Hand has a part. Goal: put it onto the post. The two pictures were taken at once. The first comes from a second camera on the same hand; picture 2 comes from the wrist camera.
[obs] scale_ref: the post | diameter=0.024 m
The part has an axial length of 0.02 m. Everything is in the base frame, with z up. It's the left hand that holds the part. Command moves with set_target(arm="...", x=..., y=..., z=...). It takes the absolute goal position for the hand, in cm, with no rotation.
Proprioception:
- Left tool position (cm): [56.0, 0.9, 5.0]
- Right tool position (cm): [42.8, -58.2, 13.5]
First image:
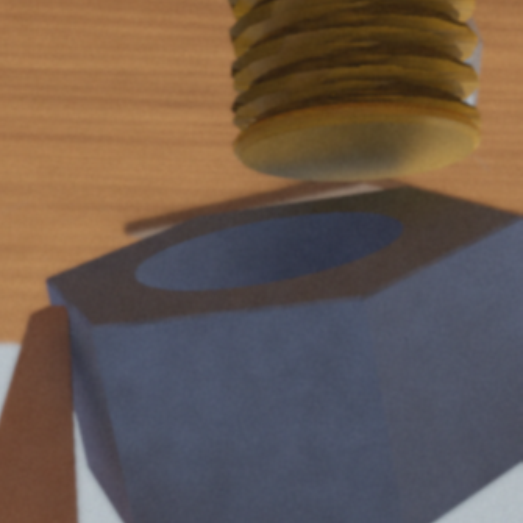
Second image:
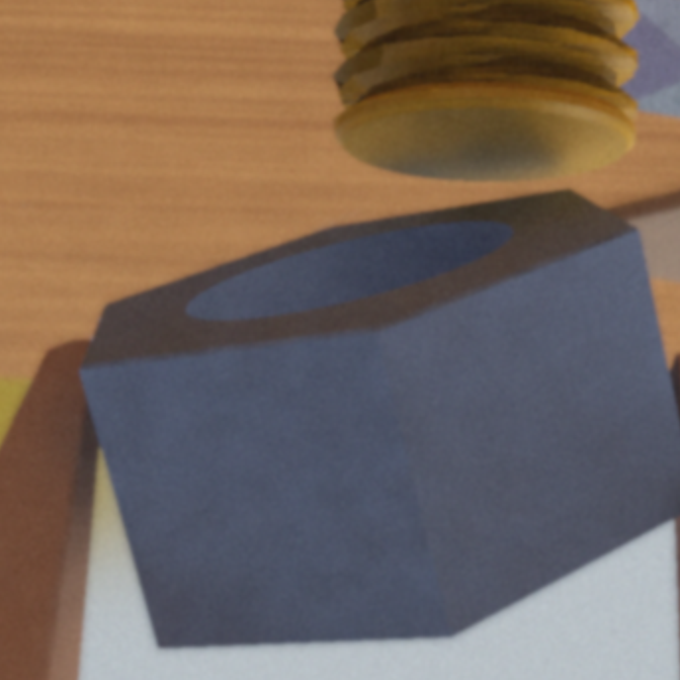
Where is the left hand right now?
[56.0, 0.9, 5.0]
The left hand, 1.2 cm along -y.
set_target(arm="left", x=56.0, y=-0.3, z=5.0)
